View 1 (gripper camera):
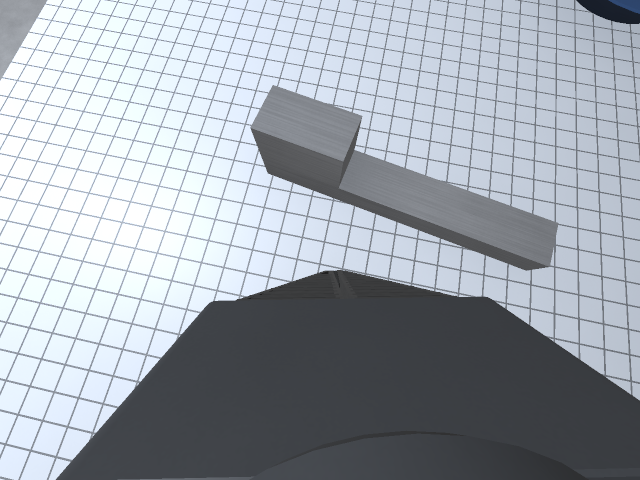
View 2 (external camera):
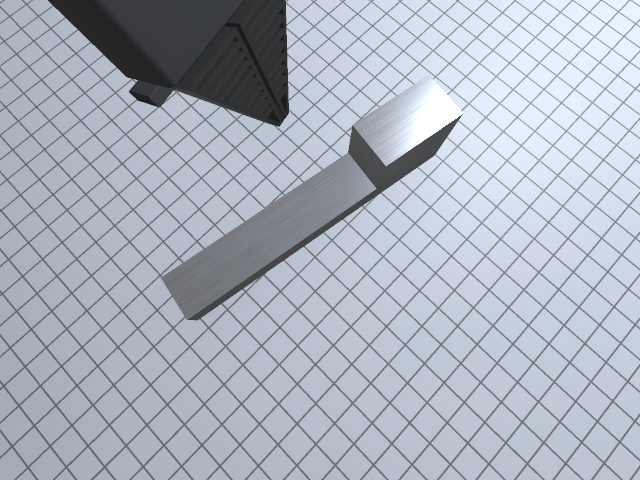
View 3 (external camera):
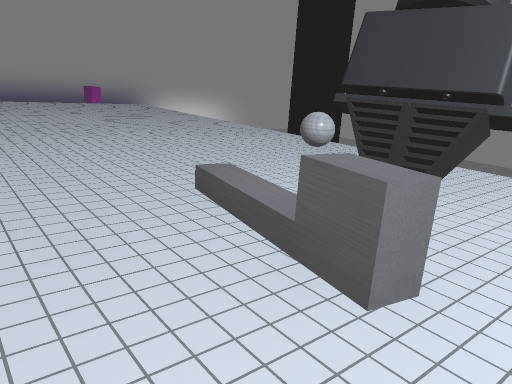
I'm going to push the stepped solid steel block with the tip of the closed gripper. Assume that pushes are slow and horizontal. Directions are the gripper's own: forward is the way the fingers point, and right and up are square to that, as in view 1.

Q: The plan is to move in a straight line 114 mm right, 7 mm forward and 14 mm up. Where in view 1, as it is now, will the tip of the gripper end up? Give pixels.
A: (531, 248)

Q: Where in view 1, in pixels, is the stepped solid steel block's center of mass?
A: (373, 179)

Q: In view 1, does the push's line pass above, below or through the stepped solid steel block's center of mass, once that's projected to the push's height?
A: Below it

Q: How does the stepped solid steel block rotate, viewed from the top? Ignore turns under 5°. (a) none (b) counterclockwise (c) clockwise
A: b

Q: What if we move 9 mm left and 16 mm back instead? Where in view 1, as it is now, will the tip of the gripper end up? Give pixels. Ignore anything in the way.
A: (319, 290)

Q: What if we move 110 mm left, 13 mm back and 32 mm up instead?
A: (108, 229)
